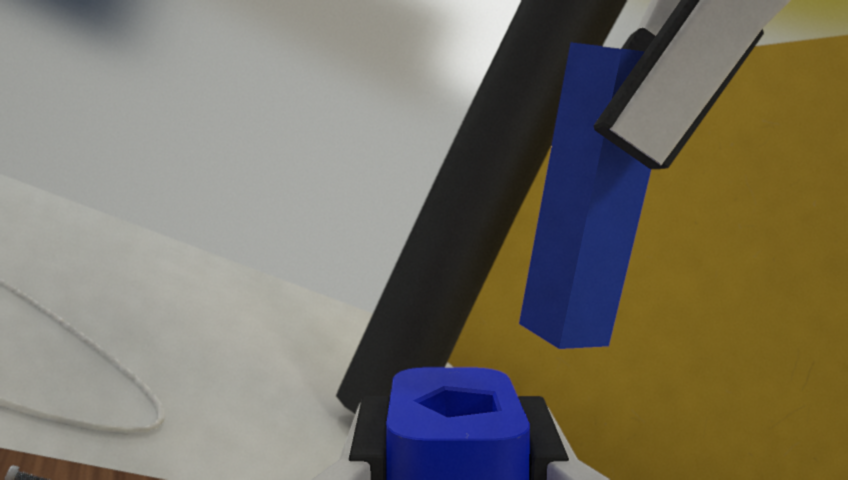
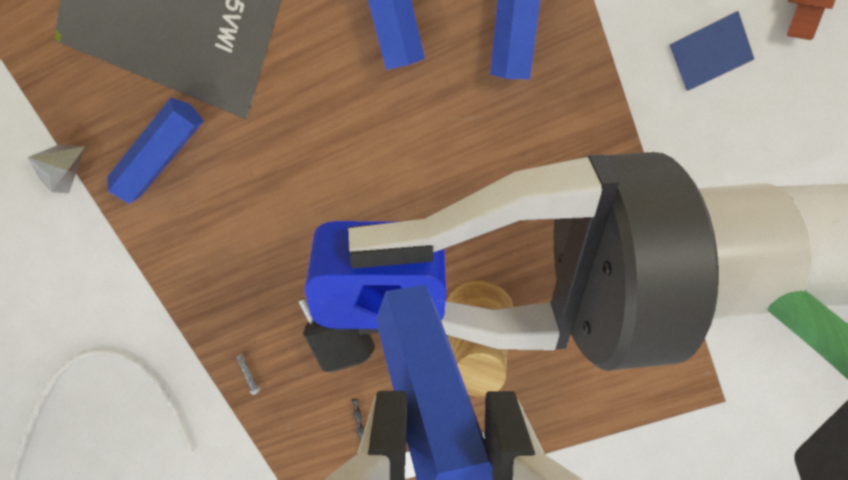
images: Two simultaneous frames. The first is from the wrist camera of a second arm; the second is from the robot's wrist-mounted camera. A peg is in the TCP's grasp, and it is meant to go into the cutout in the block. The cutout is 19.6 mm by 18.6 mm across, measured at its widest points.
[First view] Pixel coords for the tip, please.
(564, 328)
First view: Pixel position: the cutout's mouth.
(460, 400)
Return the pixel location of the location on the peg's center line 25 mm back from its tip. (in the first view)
(587, 220)
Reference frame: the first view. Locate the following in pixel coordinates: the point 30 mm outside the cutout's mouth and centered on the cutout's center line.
(460, 274)
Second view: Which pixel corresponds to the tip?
(406, 307)
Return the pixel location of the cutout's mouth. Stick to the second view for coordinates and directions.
(382, 301)
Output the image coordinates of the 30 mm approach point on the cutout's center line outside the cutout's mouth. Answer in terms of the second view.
(378, 376)
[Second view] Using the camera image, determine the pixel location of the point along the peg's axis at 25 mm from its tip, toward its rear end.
(426, 371)
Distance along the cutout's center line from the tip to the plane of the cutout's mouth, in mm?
19.3 mm
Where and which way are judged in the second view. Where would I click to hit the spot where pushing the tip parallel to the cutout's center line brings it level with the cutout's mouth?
(407, 259)
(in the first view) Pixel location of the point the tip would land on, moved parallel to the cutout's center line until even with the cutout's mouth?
(562, 414)
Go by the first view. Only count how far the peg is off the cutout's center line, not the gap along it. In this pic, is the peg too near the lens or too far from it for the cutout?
Too near
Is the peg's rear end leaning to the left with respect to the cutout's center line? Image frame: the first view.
no
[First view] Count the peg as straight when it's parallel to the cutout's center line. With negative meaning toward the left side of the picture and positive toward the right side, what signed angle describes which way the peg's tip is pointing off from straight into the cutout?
-8°
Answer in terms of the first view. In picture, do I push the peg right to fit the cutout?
No
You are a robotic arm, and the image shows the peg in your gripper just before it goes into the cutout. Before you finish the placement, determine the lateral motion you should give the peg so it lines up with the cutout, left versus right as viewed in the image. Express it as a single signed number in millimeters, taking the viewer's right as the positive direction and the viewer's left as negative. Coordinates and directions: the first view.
-23.3 mm
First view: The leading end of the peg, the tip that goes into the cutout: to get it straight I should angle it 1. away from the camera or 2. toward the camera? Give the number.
2
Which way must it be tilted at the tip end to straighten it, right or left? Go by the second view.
right
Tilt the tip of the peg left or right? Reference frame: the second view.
Right
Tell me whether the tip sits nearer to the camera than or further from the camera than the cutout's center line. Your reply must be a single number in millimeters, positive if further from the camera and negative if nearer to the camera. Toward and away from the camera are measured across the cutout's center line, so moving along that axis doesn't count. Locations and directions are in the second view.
-22.6
